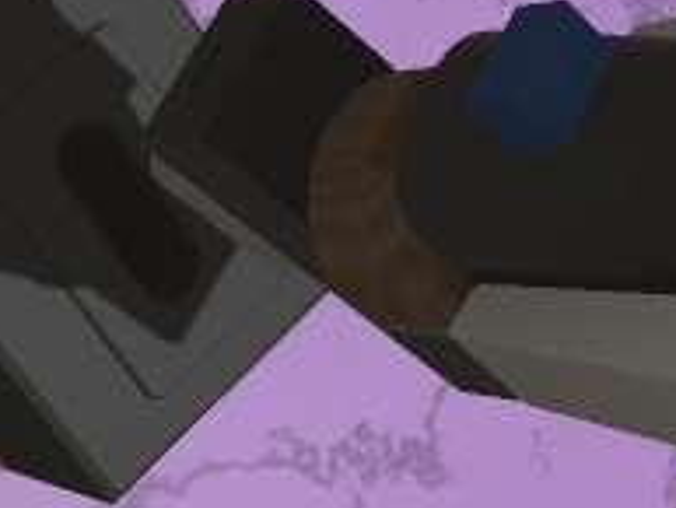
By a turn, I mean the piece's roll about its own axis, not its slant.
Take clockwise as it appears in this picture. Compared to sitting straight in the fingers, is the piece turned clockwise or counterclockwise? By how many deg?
counterclockwise, 3.8 degrees
